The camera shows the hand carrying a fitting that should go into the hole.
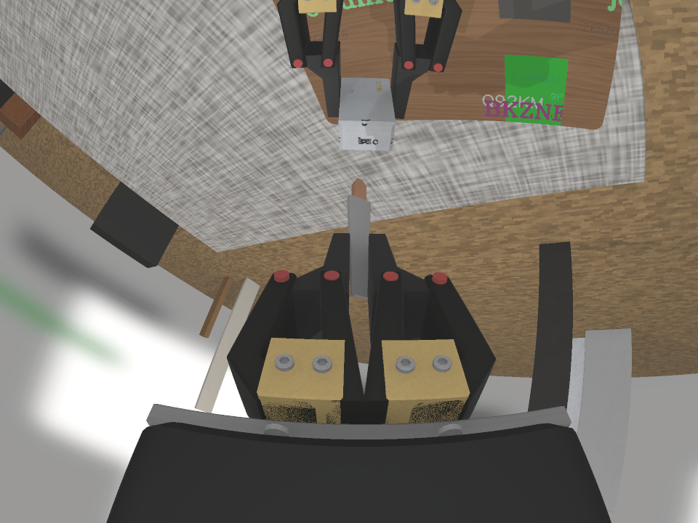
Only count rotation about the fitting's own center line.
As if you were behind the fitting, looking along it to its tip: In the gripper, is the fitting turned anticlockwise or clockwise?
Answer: clockwise
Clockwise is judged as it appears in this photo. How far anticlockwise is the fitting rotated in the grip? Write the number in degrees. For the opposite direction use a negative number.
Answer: -29
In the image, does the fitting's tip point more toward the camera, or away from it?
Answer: away
